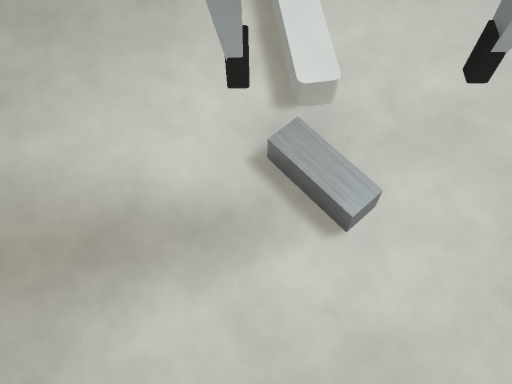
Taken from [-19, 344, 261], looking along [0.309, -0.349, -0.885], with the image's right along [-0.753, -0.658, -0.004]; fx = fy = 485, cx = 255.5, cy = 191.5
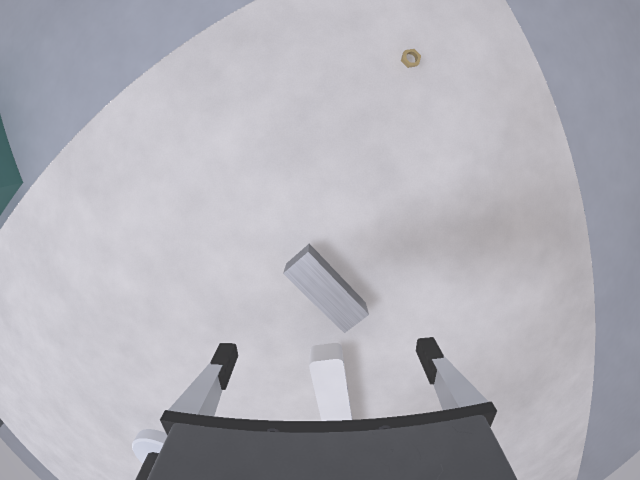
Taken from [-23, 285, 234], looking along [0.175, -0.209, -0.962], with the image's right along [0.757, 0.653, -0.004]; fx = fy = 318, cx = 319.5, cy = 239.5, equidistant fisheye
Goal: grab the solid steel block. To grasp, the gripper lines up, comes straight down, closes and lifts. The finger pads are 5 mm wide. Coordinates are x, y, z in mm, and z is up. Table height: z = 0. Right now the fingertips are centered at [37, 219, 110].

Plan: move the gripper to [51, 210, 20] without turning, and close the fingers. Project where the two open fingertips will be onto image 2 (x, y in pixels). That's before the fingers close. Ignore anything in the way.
[273, 298] and [387, 294]

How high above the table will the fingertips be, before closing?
20 mm

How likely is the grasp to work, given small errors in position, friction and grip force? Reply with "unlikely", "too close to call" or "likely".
too close to call
